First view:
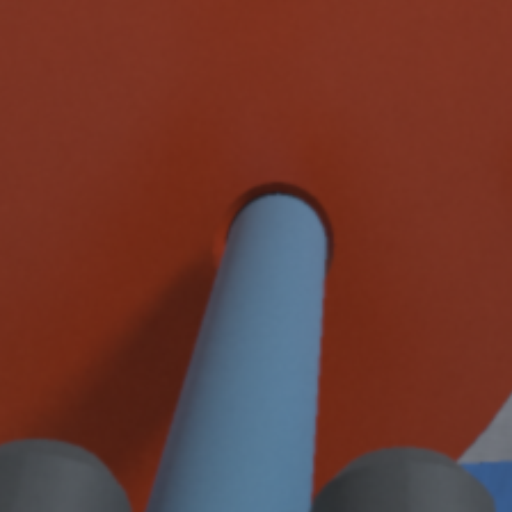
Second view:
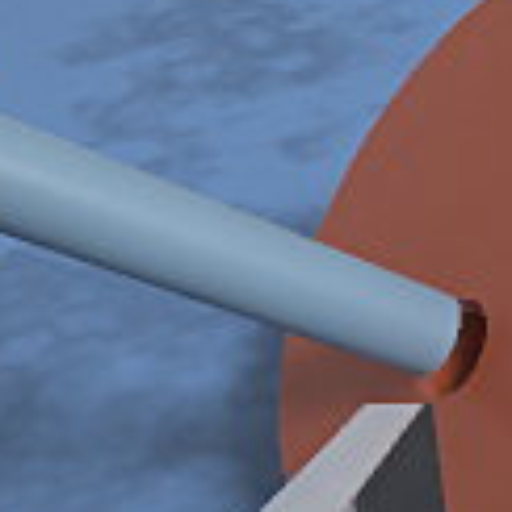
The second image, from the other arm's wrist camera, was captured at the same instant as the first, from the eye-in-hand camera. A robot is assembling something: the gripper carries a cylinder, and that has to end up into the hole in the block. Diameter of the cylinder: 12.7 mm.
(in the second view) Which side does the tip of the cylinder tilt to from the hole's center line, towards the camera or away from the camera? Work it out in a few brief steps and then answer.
Tip at (434, 336)
50 mm back along its center line: (60, 196)
If it were straight, that would be at (78, 184)
The difference has a component of 13.1 px away from the camera
At about 2.74 px/mm, that's 13.1 / 2.74 = 4.8 mm
Its rear end leans asin(4.8 / 50) = 6° that way, so its tip points towards the camera
=> Towards
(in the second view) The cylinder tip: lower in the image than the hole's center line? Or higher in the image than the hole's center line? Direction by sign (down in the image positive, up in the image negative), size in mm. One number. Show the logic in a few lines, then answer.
Tip at (434, 336), hole at (450, 348)
Gap along the axis ≈ 3.6 mm
Pushed straight in, it lands at (454, 344)
Its miss has a component of 5.1 px up in the image
Scale that way ≈ 6.8 px/mm
Offset = 5.1 / 6.8 = 0.8 mm
=> -0.8
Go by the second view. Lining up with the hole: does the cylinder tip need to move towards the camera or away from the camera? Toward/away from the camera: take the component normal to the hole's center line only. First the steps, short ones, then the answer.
The second view: tip at (434, 336), hole at (450, 348)
The first view: tip at (276, 247), hole at (274, 247)
Let g be the gap along the axis, d the offset away from the second view's camera, and s the offset downward in the second view
s ≈ -0.8 mm
In the second view it looks 2.7 mm out along the axis: 0.85 g + 0.53 d = 2.7
In the first view it looks 0.3 mm across the axis (right is positive): -0.94 d + 0.33 s = 0.3
Solving: g = 3.6 mm, d = -0.6 mm
=> Away
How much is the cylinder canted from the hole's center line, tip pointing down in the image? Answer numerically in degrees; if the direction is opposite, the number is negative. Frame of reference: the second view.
-2
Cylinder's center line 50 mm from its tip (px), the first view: (237, 465)
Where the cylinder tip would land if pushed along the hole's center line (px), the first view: (276, 239)
